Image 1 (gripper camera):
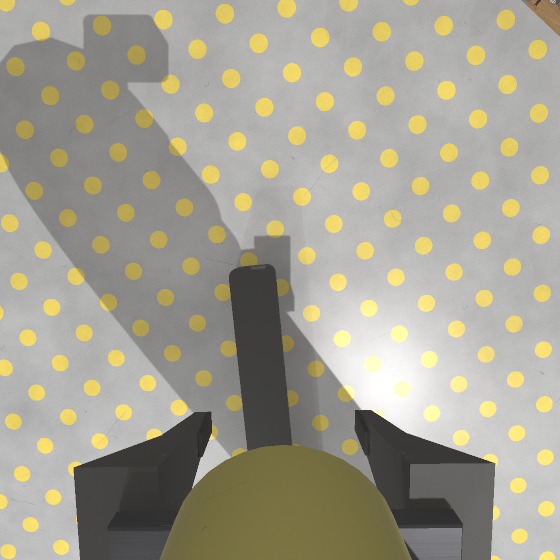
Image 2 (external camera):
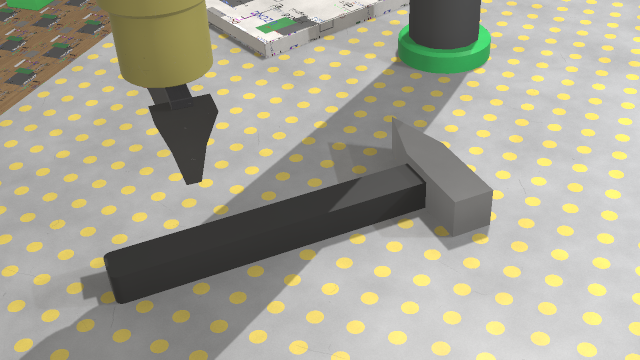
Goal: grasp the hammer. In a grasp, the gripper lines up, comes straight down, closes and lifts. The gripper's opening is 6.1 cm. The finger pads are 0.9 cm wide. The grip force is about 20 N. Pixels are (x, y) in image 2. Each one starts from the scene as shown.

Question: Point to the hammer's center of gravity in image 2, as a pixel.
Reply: [419, 183]

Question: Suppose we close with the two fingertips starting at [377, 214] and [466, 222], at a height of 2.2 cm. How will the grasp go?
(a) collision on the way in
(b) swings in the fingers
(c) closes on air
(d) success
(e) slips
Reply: c

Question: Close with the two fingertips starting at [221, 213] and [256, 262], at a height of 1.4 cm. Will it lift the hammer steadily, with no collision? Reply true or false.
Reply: false
